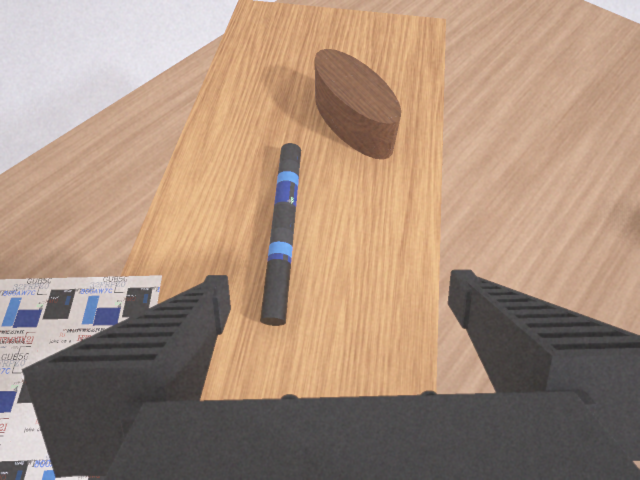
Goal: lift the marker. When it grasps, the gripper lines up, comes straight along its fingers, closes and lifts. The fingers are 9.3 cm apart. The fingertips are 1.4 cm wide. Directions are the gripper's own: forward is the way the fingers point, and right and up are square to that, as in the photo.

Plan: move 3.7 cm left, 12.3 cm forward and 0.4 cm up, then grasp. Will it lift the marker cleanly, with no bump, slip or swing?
No

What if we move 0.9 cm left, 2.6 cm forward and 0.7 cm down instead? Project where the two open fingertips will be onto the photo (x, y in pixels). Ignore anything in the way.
(222, 280) and (413, 276)

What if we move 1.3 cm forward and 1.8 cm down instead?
(238, 313) and (437, 309)
